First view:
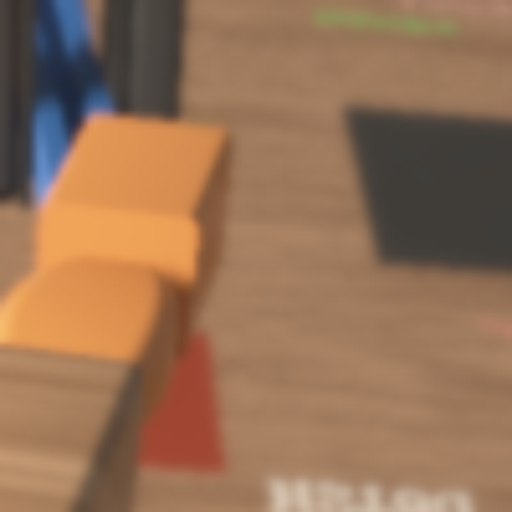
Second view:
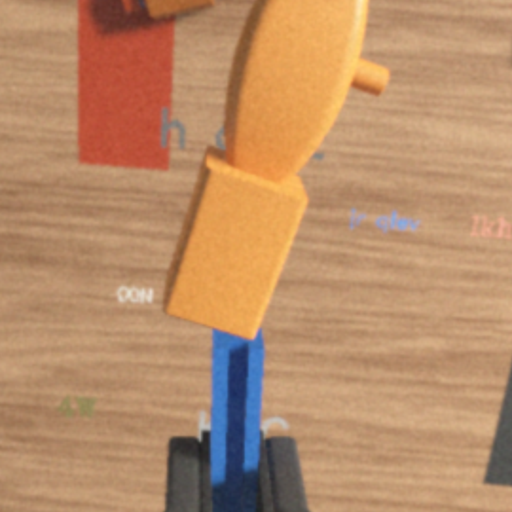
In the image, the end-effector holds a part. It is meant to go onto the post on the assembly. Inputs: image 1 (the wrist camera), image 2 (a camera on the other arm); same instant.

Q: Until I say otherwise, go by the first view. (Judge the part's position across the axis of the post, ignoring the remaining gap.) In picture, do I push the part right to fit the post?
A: No

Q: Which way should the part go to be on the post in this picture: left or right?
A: left

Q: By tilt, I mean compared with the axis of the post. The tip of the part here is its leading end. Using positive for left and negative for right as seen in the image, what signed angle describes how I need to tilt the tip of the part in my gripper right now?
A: 17°

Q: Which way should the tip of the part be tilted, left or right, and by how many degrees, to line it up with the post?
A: Left, 17 degrees

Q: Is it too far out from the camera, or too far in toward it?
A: Too far in toward the camera, 4.7 mm.

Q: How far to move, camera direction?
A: 4.7 mm away from the camera.

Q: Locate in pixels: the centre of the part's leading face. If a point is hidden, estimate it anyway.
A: (156, 189)

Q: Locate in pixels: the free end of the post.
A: (92, 229)

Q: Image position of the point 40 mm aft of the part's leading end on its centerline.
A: (37, 451)

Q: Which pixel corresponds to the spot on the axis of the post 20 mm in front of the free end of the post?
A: (120, 347)

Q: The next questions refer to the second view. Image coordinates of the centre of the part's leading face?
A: (207, 309)

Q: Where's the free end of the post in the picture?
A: (237, 337)

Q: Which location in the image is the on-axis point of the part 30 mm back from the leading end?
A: (304, 32)

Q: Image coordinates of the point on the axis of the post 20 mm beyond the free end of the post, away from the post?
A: (243, 176)

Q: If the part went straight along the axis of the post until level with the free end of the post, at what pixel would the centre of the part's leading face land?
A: (207, 358)

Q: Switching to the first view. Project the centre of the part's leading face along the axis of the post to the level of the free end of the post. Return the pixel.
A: (146, 155)

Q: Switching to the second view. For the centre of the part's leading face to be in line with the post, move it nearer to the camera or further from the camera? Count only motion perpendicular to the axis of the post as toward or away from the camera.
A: Further

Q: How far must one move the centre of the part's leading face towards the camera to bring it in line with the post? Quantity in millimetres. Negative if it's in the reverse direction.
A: -6.2
